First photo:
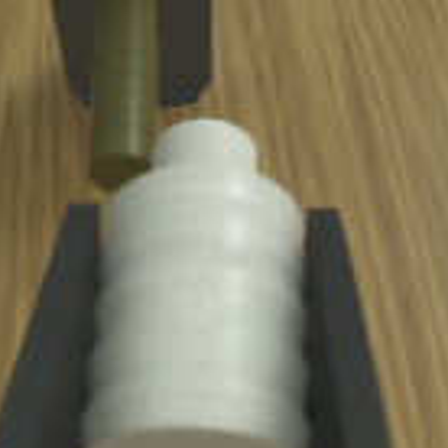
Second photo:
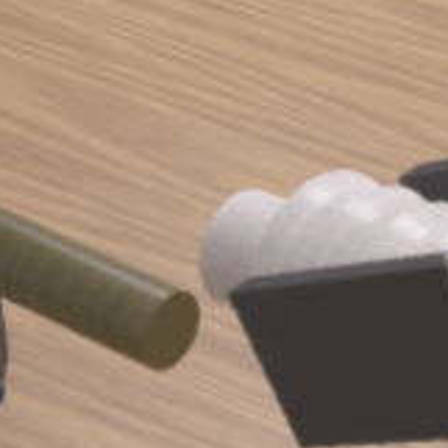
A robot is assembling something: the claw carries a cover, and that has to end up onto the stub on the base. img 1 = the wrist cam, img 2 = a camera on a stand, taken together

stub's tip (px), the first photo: [122, 174]
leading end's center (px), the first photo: [205, 154]
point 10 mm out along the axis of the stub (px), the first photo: [120, 224]
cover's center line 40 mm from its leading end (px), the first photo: [197, 374]
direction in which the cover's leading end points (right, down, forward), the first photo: [0.12, -0.79, 0.60]
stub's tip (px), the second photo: [171, 331]
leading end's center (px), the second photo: [240, 247]
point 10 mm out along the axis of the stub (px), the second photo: [226, 357]
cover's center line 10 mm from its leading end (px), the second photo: [292, 266]
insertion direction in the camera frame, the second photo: [-0.80, -0.34, 0.50]
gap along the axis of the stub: 1.1 mm
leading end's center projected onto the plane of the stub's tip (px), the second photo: [234, 244]
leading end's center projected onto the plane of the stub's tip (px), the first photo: [204, 149]

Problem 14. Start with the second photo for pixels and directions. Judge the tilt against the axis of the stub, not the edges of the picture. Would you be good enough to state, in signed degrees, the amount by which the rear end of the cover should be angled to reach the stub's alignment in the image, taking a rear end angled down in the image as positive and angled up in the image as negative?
+3°

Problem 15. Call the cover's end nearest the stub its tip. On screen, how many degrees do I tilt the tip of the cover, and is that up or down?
3°, up

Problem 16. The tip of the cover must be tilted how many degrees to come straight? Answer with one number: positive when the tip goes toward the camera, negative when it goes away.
+6°

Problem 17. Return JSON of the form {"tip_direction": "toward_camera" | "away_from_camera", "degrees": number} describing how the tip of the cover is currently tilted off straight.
{"tip_direction": "away_from_camera", "degrees": 6}

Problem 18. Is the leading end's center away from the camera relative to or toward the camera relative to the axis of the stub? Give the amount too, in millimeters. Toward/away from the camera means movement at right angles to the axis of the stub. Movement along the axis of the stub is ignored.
away, 5.1 mm

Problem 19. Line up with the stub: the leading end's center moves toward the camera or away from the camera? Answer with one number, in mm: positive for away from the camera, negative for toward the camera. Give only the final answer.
-5.1
